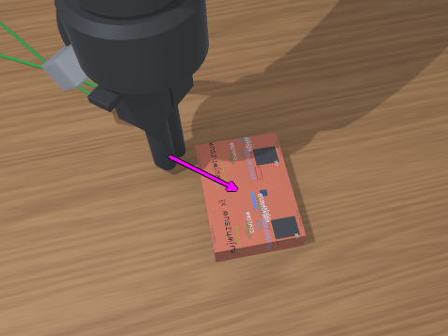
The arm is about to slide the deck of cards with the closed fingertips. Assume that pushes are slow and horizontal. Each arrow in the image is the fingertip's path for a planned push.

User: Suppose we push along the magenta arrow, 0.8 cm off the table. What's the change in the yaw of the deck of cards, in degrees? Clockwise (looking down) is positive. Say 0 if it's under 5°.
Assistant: 24
